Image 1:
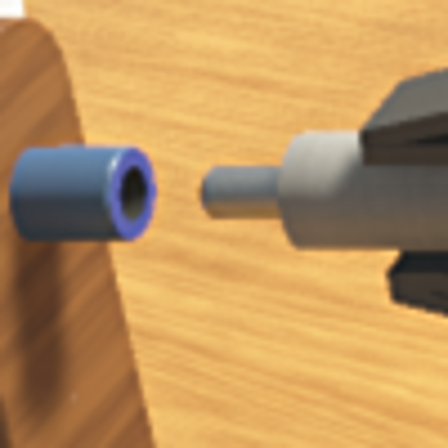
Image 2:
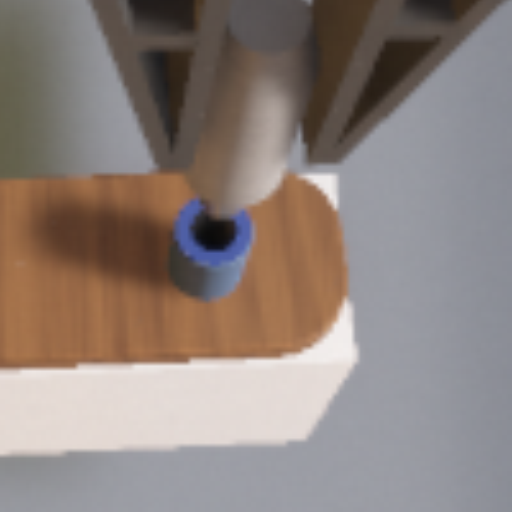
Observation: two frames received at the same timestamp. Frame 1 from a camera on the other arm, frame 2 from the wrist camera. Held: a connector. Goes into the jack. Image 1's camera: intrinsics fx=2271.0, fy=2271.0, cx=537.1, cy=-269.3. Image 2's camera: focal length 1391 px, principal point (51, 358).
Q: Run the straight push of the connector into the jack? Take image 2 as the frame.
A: Yes. It's lined up and straight, so slide it straight in.
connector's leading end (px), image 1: (208, 192)
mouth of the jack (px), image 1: (133, 193)
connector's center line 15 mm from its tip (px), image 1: (339, 191)
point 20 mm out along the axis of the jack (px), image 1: (305, 191)
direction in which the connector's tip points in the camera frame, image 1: [-0.94, 0.08, 0.33]
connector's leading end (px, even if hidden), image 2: (221, 200)
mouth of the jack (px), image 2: (213, 229)
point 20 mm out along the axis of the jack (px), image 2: (232, 158)
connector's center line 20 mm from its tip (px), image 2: (242, 120)
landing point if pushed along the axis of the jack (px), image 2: (213, 229)
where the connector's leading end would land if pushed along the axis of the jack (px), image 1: (133, 193)
